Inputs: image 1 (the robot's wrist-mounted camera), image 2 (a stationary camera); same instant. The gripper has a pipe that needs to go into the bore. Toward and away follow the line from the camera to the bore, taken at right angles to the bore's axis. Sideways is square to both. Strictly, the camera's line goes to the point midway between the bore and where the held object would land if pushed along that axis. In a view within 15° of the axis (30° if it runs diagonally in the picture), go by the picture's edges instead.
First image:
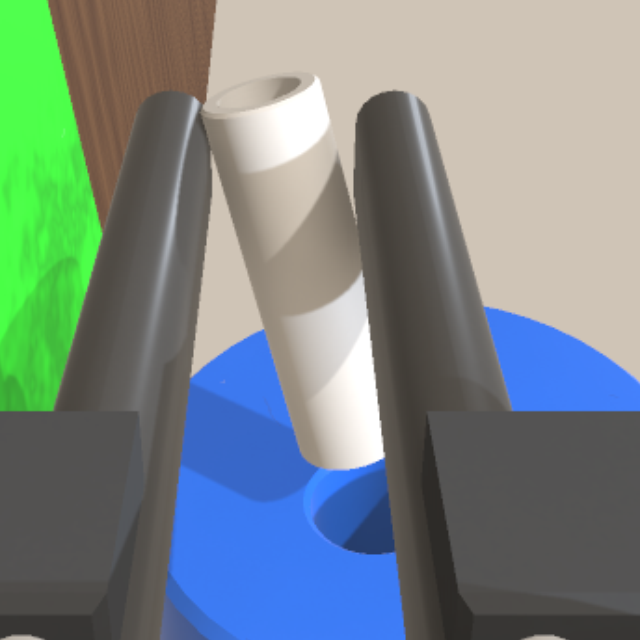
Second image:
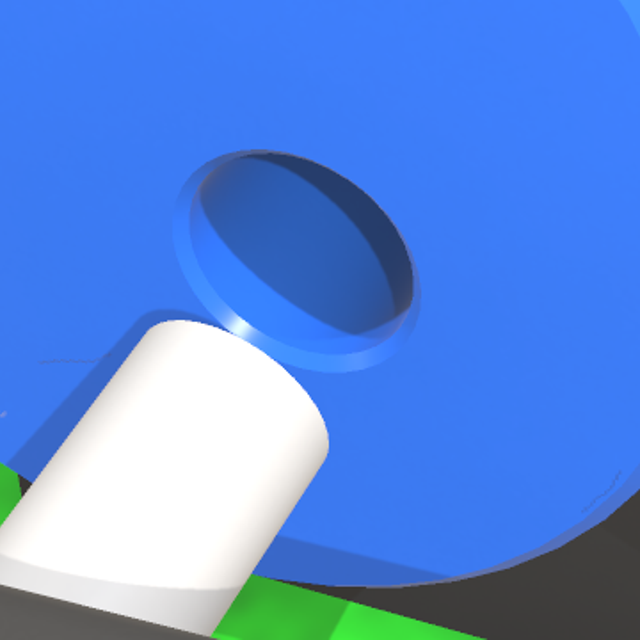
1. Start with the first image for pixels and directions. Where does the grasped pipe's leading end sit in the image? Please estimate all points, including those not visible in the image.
[353, 434]
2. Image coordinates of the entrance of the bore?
[373, 499]
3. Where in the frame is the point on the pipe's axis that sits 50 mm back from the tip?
[279, 166]
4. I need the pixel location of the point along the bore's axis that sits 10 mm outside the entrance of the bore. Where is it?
[371, 455]
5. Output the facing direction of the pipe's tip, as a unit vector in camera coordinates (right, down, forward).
[0.25, 0.92, 0.29]
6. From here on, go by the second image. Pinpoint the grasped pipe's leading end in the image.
[232, 399]
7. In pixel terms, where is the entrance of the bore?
[294, 263]
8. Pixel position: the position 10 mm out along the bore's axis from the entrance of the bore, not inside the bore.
[248, 330]
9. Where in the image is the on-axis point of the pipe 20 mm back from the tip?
[107, 578]
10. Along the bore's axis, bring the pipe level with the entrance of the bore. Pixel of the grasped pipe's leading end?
[305, 290]
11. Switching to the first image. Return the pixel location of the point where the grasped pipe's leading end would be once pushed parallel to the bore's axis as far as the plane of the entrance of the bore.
[357, 504]
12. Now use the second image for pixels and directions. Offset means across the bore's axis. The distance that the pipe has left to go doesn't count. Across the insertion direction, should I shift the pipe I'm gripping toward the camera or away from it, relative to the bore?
I should shift it toward the camera.
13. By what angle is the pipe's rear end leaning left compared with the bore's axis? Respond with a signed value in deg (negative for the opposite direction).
1
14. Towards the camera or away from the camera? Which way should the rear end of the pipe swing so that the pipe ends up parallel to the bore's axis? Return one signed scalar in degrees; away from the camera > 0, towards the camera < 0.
-12
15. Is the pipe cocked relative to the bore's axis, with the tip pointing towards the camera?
yes
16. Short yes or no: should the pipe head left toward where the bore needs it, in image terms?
Yes
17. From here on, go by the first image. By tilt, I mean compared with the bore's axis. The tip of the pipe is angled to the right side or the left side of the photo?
It is angled to the right side.
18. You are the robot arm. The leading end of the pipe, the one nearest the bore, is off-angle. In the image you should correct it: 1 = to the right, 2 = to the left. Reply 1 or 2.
2
